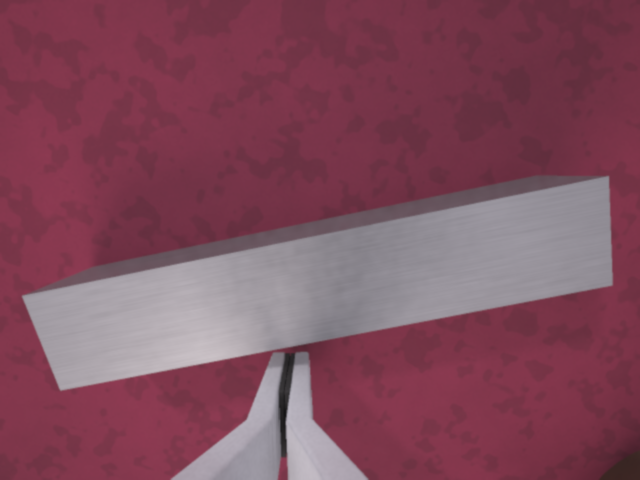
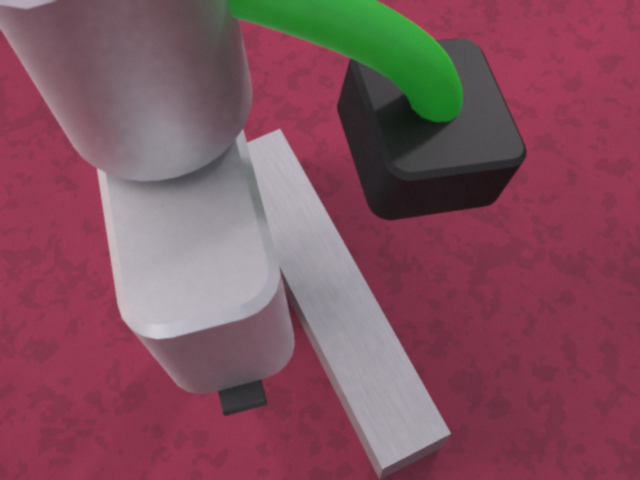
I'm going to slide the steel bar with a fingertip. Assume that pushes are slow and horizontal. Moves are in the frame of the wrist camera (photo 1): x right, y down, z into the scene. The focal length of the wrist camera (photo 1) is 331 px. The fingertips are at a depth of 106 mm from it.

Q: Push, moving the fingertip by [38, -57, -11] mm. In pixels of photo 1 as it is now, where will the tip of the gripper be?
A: [420, 199]

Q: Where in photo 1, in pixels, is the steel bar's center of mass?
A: [316, 274]

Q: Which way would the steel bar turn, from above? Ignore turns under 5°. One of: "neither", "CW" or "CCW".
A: CCW

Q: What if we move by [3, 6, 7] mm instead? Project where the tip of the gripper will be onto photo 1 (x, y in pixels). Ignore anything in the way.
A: [302, 388]
